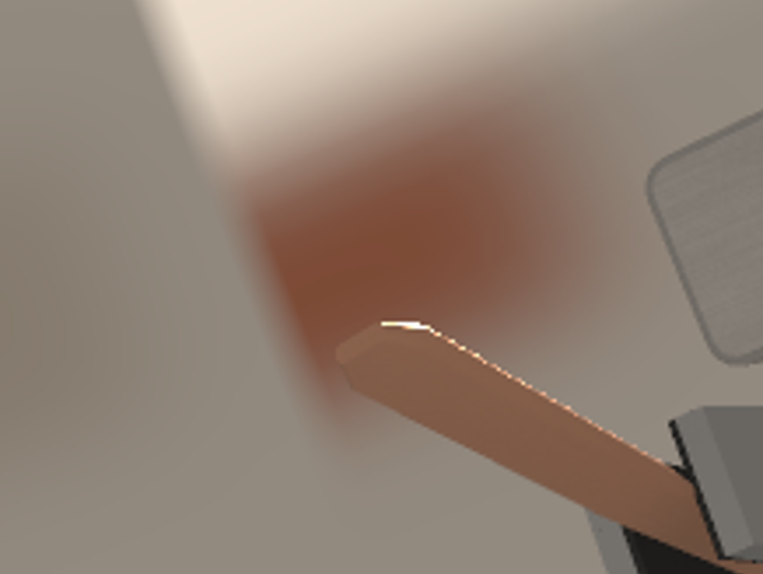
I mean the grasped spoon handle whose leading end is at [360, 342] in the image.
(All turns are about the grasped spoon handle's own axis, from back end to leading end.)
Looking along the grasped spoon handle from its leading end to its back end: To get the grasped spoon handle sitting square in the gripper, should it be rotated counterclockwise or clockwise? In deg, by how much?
Clockwise, 4°
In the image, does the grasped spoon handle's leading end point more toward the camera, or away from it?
Toward
